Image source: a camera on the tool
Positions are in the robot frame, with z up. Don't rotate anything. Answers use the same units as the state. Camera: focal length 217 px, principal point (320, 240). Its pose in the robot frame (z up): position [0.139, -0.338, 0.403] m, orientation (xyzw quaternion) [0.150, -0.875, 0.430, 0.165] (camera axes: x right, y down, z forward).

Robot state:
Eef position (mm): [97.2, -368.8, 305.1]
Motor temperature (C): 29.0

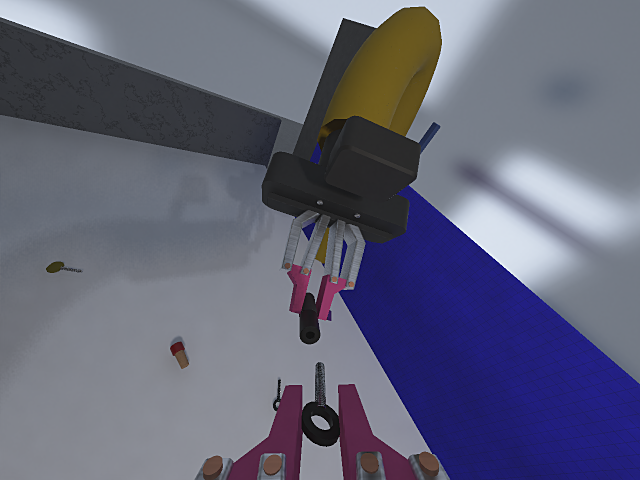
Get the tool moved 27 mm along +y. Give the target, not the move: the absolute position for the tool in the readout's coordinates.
[97.2, -341.8, 305.1]
